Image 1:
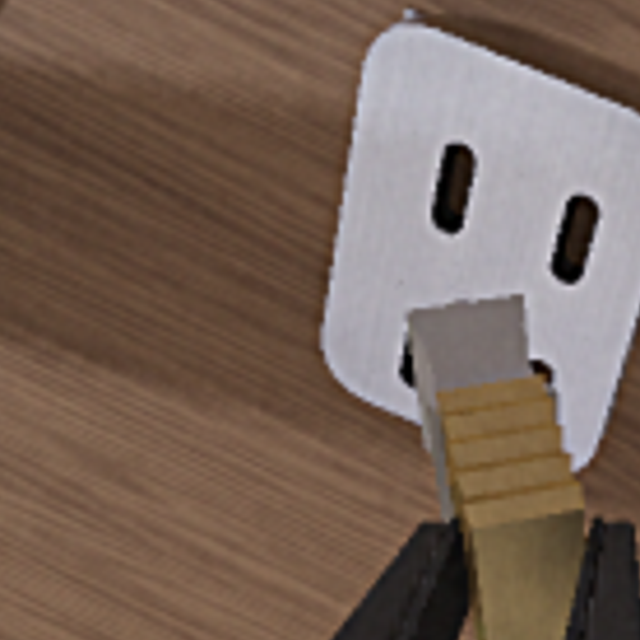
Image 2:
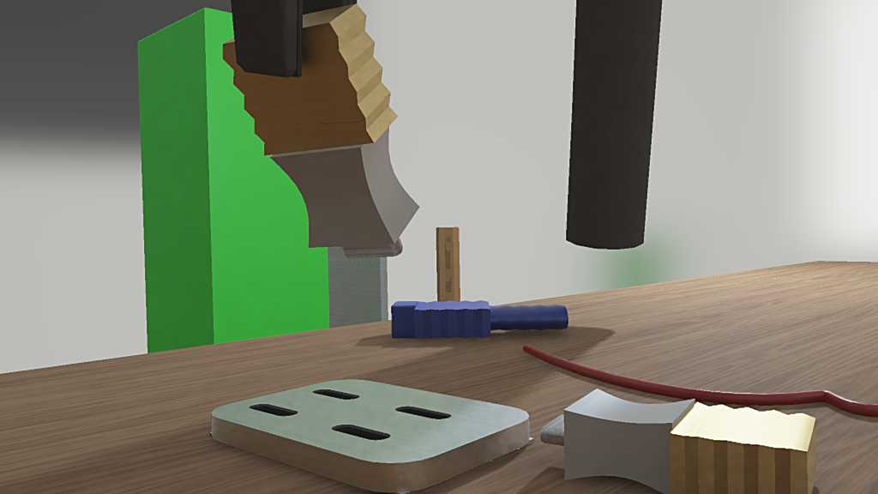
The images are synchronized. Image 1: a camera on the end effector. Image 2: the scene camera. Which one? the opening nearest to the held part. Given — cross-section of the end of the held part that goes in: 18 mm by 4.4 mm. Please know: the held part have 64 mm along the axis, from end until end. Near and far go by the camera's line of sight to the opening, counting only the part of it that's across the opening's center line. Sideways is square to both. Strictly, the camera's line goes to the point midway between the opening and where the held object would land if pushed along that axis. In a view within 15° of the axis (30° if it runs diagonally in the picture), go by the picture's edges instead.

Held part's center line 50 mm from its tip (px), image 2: (309,79)
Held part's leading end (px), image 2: (374,253)
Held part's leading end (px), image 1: (465,344)
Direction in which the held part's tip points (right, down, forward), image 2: [0.26, 0.83, 0.49]
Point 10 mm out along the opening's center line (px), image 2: (359,396)
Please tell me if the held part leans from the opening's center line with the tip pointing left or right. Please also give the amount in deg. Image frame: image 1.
Left, 26 degrees
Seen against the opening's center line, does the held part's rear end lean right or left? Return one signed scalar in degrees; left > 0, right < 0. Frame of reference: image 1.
-26
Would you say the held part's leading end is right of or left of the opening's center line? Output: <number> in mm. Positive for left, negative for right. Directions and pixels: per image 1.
+3.5
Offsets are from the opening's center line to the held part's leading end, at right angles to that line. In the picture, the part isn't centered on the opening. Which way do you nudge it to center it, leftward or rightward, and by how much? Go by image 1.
Rightward, 3.5 mm
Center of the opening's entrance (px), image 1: (574,240)
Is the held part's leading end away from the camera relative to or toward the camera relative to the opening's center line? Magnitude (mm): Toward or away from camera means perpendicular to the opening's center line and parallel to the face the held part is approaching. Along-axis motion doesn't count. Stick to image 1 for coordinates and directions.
Toward, 4.3 mm
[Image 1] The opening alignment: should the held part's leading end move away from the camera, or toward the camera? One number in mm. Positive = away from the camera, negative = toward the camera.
+4.3
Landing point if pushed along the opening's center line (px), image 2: (378,433)
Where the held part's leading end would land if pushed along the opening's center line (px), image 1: (572,214)
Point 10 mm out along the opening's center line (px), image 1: (556,263)
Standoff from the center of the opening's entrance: 49.7 mm
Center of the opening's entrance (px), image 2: (360,431)
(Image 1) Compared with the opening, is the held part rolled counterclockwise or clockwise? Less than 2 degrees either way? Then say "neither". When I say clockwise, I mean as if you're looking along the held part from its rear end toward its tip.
Counterclockwise
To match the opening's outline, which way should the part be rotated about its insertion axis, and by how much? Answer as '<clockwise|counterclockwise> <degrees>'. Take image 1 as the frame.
clockwise 17
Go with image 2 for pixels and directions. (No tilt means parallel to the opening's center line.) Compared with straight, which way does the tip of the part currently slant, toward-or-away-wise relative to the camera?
Away from the camera
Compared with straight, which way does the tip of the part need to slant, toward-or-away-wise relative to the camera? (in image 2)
Toward the camera
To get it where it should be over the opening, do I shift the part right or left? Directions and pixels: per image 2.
left
